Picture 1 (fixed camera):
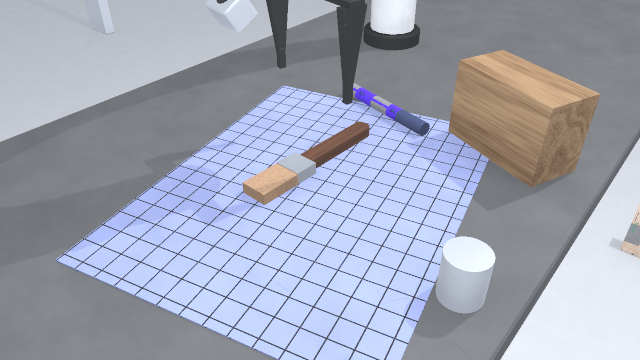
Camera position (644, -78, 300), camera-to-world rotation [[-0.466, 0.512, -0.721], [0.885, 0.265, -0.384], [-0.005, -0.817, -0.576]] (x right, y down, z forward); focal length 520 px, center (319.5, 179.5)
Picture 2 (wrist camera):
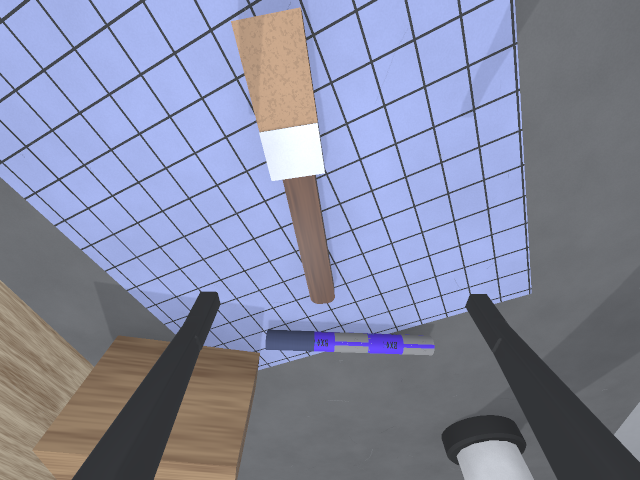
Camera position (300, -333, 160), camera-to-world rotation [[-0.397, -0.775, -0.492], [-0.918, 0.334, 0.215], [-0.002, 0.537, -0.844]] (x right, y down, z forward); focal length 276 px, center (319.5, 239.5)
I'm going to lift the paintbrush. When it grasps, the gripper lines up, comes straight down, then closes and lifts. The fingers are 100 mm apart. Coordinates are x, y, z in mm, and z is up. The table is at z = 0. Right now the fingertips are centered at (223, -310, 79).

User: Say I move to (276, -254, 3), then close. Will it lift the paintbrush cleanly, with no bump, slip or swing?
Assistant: No.
